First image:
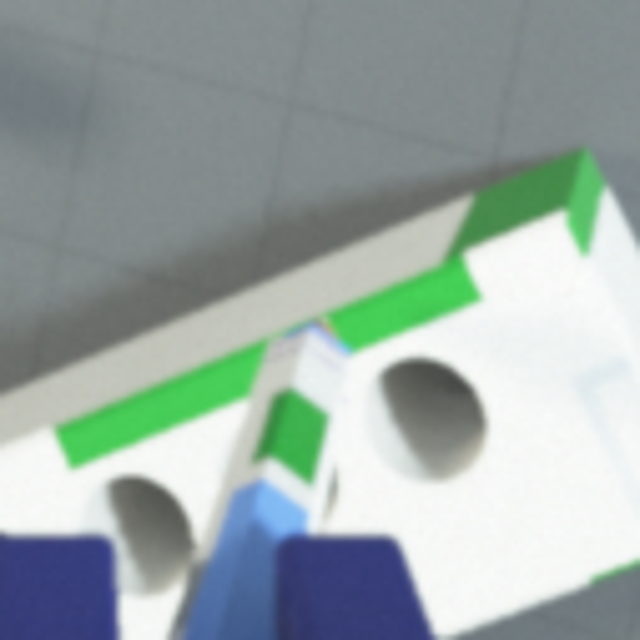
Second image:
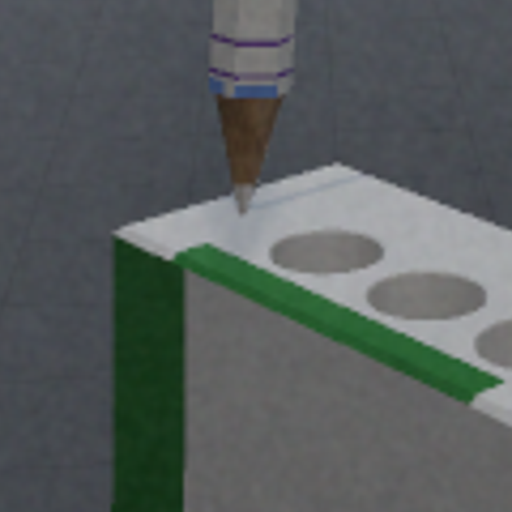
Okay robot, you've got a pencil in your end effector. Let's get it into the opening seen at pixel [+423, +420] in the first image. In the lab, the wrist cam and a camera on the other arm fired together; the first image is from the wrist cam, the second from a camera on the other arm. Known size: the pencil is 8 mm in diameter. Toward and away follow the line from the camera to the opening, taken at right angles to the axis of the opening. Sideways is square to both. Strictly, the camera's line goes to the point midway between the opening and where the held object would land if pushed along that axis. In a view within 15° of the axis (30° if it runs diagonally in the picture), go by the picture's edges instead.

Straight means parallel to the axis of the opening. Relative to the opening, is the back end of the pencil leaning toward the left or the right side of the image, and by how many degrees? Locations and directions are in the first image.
Toward the right side, 6 degrees
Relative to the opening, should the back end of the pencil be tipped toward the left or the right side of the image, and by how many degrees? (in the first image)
Toward the left side, 6 degrees
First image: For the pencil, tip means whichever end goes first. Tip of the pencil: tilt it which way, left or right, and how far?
6° to the right
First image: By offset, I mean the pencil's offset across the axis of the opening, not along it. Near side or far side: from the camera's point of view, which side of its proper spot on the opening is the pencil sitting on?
Near side
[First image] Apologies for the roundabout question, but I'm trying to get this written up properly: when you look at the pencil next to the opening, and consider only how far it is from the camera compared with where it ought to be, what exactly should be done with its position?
Move it farther from the camera
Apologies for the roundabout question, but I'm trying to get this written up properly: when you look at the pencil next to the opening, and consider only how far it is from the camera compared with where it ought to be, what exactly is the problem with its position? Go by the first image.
It's too close to the camera
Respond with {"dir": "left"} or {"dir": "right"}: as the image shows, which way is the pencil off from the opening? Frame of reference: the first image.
{"dir": "left"}
